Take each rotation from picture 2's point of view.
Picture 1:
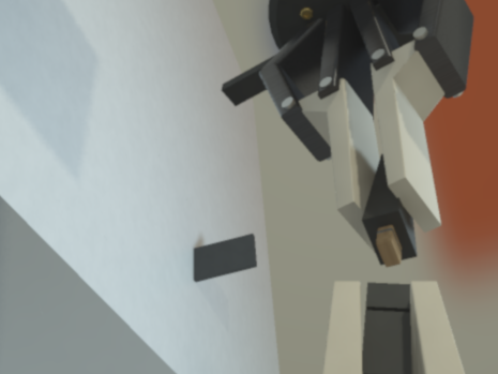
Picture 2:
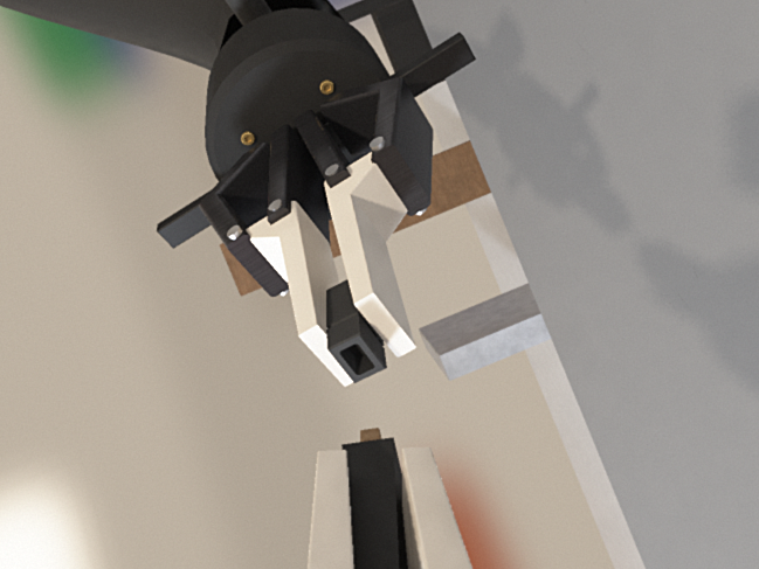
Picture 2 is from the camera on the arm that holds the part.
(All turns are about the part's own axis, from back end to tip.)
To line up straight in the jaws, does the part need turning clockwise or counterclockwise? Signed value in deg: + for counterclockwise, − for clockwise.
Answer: -10
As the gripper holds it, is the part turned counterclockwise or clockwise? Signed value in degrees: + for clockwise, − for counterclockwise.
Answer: -10
